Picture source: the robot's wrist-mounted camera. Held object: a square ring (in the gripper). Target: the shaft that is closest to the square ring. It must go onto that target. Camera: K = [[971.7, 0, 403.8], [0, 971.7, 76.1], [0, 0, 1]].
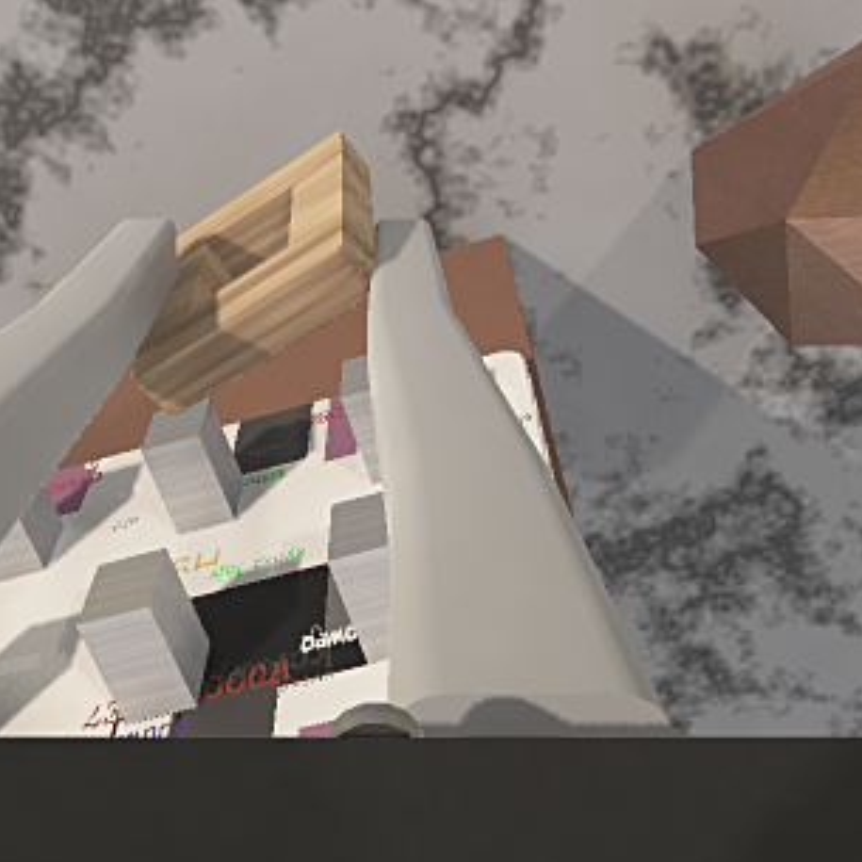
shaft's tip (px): [365, 522]
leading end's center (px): [278, 282]
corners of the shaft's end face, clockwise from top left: [331, 504], [402, 486], [403, 541], [327, 561]
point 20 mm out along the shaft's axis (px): [325, 415]
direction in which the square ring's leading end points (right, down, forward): [0.56, 0.75, 0.35]
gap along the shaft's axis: 41.7 mm
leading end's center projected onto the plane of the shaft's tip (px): [366, 513]
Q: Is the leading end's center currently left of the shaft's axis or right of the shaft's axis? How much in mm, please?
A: right, 0.5 mm
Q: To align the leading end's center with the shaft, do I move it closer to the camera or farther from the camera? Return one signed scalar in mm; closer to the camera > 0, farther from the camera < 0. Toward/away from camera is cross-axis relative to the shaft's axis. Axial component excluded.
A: 1.7
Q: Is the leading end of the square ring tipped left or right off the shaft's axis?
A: right
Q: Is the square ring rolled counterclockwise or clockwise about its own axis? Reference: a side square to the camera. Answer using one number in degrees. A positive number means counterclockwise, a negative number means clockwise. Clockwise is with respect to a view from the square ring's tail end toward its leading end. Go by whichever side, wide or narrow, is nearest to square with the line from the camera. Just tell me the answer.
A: -25
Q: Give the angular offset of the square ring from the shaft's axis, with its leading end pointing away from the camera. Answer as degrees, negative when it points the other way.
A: 1
